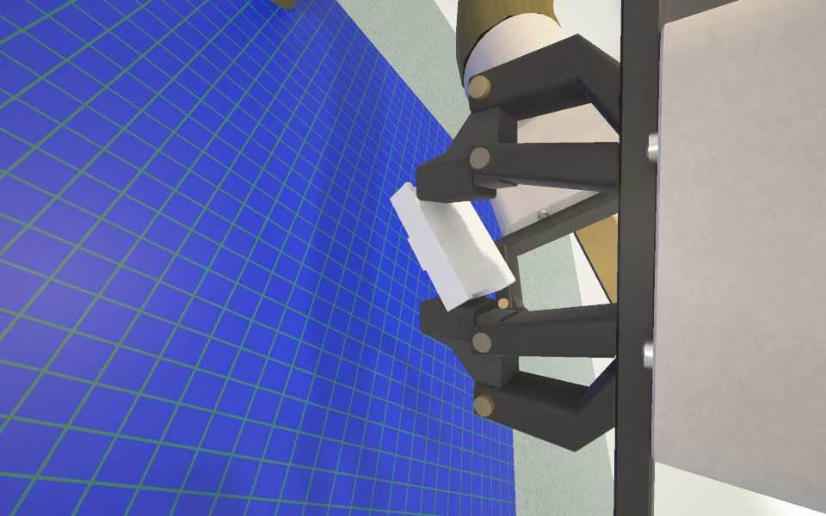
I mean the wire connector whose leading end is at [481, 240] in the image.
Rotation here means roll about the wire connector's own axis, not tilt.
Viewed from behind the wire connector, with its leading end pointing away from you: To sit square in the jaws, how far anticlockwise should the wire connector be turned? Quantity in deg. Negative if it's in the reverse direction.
-31.7
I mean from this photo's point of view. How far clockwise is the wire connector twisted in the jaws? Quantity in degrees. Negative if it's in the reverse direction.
-31.7
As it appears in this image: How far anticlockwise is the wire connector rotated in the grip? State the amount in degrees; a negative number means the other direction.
31.7
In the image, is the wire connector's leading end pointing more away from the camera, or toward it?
away
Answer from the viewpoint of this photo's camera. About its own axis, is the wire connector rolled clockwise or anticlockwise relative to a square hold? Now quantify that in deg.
31.7 deg anticlockwise
